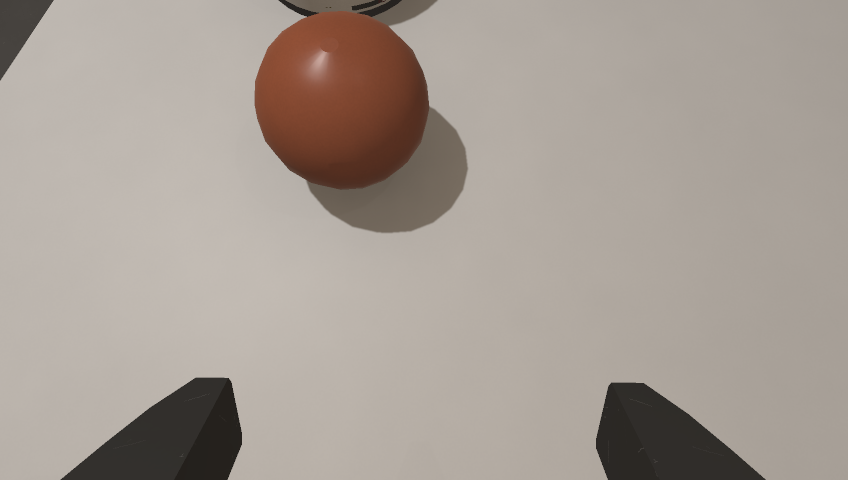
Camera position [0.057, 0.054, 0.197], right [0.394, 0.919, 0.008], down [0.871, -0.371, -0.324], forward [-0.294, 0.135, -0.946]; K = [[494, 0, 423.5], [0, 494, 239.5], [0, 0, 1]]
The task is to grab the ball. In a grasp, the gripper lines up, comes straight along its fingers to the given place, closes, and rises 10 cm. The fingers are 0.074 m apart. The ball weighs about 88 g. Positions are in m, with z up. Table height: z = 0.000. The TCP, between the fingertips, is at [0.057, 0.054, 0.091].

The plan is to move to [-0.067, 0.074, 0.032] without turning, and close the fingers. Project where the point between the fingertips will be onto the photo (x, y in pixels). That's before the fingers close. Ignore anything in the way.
[343, 84]

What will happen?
It's held firmly, and lifts cleanly.

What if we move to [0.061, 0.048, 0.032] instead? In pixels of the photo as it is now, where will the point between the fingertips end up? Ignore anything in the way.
[407, 430]

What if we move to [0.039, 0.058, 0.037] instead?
[408, 350]
